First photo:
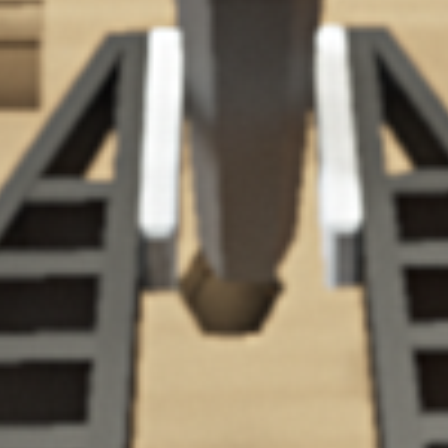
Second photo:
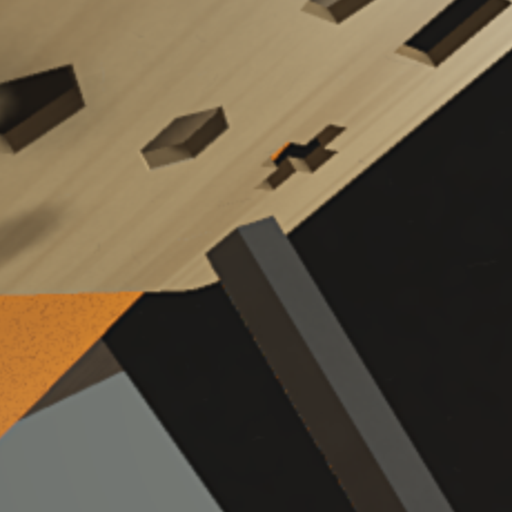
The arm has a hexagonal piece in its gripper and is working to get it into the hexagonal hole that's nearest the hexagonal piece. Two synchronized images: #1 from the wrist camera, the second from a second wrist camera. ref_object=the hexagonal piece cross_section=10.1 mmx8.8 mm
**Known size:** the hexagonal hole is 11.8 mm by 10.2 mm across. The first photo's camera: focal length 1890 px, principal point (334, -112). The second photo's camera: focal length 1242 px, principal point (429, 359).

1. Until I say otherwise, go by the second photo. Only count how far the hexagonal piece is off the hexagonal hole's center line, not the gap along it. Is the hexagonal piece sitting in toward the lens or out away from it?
out
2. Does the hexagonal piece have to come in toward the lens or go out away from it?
in
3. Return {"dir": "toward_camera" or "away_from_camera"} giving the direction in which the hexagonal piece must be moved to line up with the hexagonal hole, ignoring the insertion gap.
{"dir": "toward_camera"}
